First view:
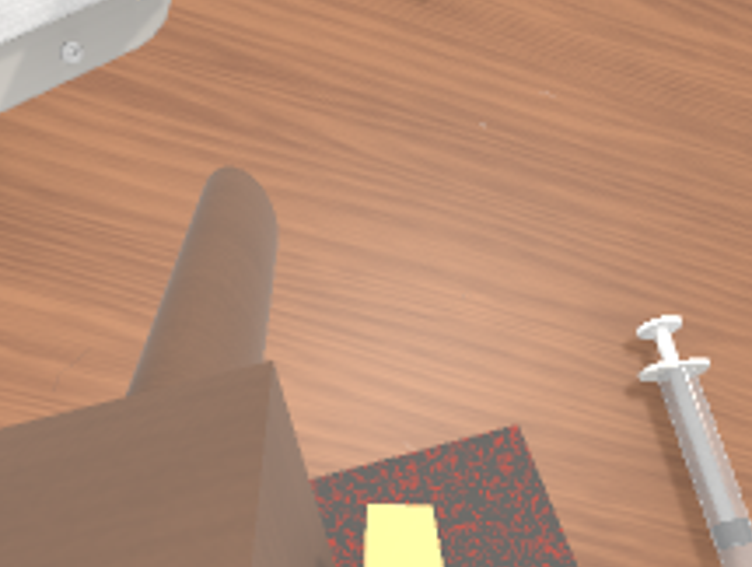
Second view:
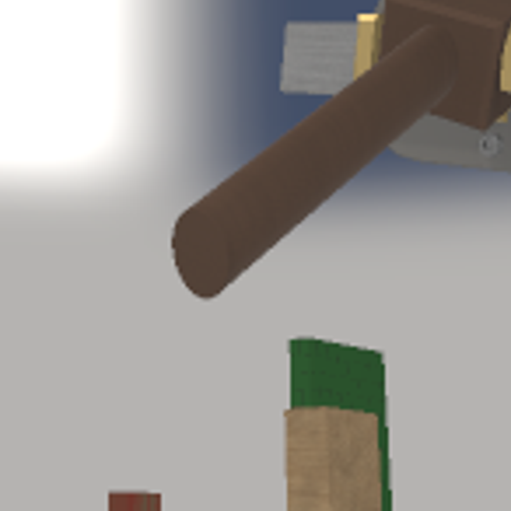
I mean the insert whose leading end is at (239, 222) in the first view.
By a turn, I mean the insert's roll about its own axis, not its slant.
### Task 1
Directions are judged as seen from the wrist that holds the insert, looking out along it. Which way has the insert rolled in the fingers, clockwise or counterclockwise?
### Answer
counterclockwise
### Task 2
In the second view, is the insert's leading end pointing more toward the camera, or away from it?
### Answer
toward
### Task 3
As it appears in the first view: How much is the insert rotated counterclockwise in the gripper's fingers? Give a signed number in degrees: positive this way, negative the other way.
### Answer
16
